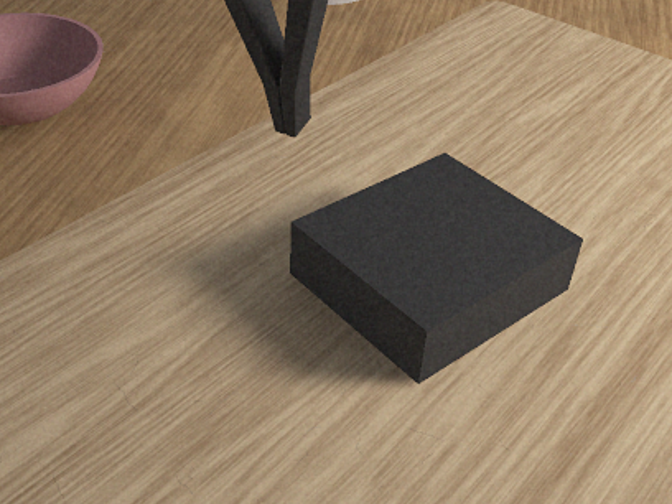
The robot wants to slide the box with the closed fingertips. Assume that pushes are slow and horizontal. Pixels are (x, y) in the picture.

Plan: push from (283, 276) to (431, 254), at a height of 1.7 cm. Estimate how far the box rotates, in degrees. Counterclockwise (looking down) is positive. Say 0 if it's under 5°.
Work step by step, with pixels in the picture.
In the picture, it goes mostly right.
The center of mass is at (433, 256).
The push's line passes through the center of mass.
Pushing right, through the center of mass, slides it with almost no turn.
Answer: 0
